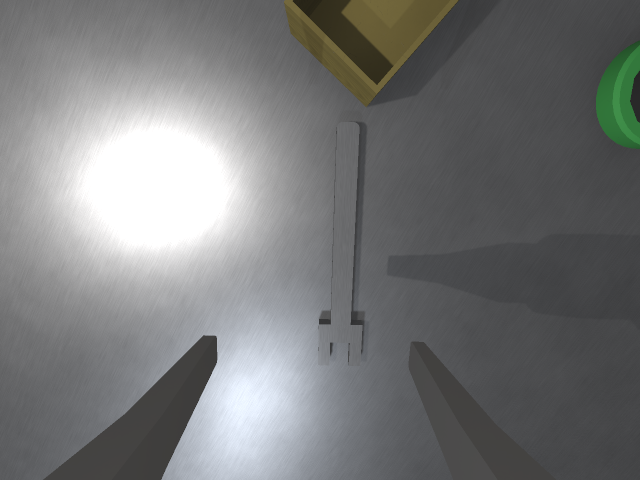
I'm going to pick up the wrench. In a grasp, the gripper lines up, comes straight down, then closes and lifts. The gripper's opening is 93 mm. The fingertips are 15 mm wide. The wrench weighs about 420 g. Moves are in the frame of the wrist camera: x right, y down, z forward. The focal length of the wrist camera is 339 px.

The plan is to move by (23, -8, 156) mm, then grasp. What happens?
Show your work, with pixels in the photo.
Open fingertips: (291, 286) and (390, 289)
Their height above the table: 7 mm
Way in: clear.
The fingers overlap it by 4 mm from their tips.
Width at the pads: 18 mm
Once gripped, the pads press on it head-on.
Weight: about 420 g
Center of mass: (342, 263), 24 mm horizontally from the middle of where it's gripped
The pads can hold that.
Answer: It's held firmly, and lifts cleanly.

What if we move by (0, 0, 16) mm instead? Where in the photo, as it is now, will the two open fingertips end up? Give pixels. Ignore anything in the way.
(226, 338) and (401, 343)

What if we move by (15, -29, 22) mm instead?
(256, 282) and (426, 287)

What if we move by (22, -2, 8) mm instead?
(264, 339) and (448, 345)

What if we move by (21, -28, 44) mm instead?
(272, 279) and (424, 284)

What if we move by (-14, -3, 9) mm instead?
(195, 335) and (377, 340)

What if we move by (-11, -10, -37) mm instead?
(158, 353) and (407, 360)

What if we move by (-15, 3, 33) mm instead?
(208, 334) and (369, 339)
